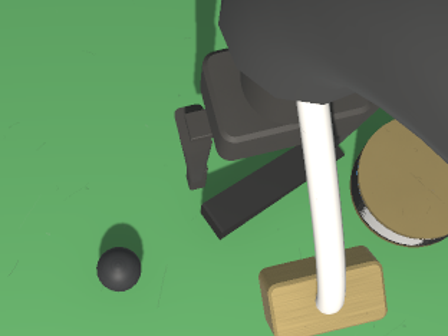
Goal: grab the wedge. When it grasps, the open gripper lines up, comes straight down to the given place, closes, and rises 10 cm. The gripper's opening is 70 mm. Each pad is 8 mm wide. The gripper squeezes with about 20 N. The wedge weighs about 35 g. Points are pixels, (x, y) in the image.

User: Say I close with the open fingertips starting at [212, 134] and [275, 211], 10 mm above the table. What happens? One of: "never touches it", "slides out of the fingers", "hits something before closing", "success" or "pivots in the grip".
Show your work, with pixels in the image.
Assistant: Way in: clear.
The fingers overlap it by 9 mm from their tips.
Width at the pads: 23 mm
Once gripped, the pads press on it head-on.
Weight: about 35 g
Center of mass: [257, 192], 1 mm horizontally from the middle of where it's gripped
The pads can hold that.
Answer: success
